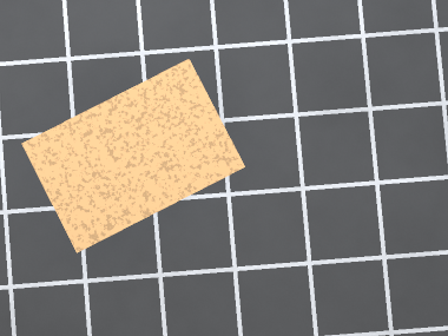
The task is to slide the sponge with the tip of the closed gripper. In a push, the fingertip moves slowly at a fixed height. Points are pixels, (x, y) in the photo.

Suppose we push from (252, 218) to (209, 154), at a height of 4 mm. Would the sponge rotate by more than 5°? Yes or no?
Yes
